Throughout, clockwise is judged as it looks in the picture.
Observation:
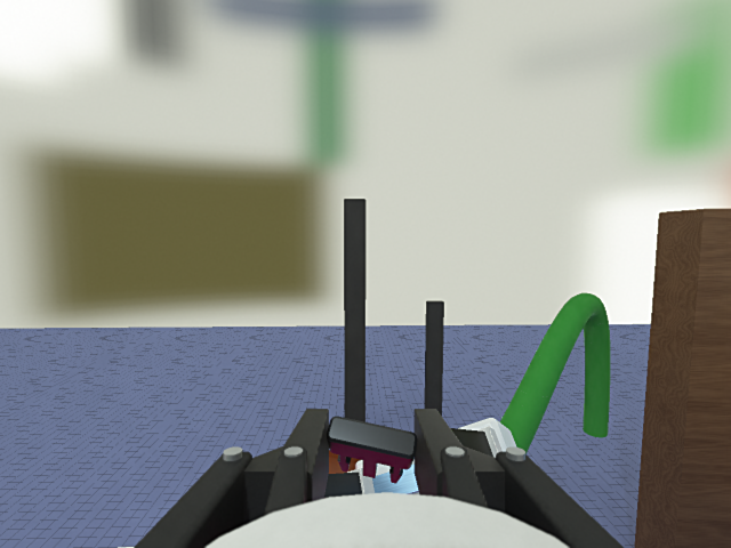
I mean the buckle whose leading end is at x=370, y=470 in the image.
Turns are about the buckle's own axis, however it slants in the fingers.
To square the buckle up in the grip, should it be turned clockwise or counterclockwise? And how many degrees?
11.9 deg counterclockwise
